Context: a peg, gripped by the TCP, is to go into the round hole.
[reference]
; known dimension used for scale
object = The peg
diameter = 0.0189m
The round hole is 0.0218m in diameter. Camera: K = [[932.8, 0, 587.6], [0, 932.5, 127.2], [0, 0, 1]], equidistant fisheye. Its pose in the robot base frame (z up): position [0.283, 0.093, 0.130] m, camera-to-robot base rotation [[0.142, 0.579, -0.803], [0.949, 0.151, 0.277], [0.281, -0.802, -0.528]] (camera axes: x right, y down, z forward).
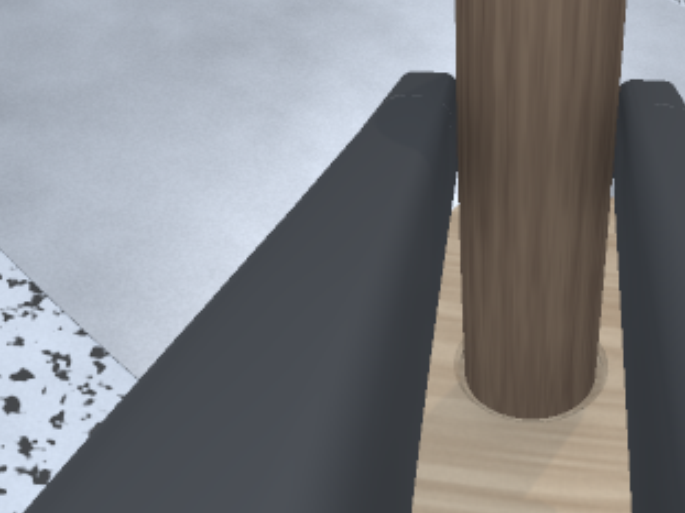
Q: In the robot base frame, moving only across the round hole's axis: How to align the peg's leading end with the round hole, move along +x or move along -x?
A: -x

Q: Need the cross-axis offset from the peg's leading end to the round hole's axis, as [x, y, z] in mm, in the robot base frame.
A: [-4.8, 0.7, -0.1]

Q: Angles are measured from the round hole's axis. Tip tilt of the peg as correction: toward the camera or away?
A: As correction, the tip should be tilted 2° away from the camera.

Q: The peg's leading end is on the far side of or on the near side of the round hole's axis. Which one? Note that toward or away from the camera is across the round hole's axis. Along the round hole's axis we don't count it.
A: near side

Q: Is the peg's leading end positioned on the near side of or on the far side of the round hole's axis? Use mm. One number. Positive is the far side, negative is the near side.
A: -4.9

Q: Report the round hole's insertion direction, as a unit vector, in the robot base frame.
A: [0.05, 0.21, -0.98]

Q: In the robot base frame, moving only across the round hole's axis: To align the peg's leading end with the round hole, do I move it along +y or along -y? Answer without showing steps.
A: +y
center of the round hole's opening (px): (531, 363)
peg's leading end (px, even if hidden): (530, 380)
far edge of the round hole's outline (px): (533, 313)
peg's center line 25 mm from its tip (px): (533, 245)
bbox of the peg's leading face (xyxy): [479, 345, 580, 418]
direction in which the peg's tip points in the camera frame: [-0.05, 0.86, 0.51]
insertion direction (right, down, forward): [-0.07, 0.84, 0.53]
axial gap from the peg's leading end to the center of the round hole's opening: 1.6 mm
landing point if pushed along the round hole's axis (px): (529, 387)
